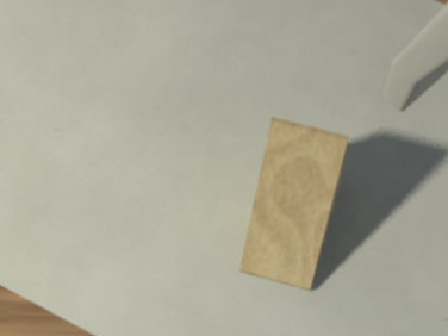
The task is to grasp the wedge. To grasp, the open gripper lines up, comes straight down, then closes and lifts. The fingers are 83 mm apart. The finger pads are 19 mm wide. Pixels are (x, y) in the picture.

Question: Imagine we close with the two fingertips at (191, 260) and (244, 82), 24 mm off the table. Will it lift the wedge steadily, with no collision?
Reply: No.
